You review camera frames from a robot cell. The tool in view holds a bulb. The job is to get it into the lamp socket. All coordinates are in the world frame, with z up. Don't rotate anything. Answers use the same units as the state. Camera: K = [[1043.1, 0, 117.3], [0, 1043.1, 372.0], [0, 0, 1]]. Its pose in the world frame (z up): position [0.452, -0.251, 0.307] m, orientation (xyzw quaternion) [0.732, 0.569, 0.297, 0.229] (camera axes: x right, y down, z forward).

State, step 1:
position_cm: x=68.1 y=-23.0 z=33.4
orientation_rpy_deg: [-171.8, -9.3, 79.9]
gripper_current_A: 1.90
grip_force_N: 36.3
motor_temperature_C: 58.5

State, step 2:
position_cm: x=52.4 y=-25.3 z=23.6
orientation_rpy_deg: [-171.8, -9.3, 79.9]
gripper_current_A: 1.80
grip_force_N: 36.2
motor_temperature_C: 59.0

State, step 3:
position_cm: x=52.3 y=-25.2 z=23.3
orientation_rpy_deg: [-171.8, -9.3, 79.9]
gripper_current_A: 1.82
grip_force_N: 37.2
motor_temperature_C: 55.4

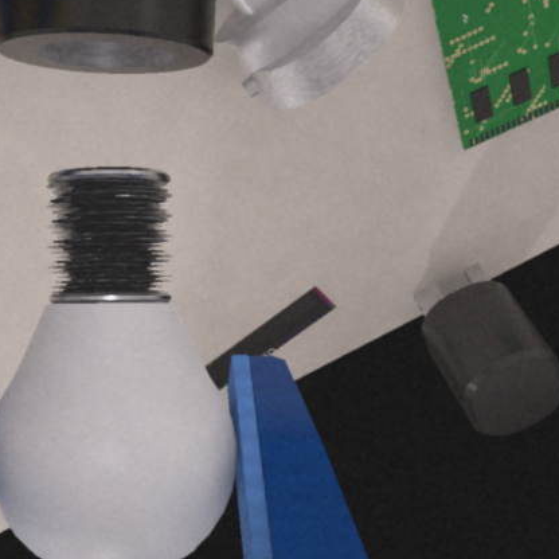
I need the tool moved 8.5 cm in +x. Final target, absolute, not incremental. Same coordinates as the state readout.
x=60.8 y=-25.2 z=23.3
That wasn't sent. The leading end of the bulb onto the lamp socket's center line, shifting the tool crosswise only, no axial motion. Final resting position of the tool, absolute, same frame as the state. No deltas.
x=52.5 y=-25.3 z=22.9
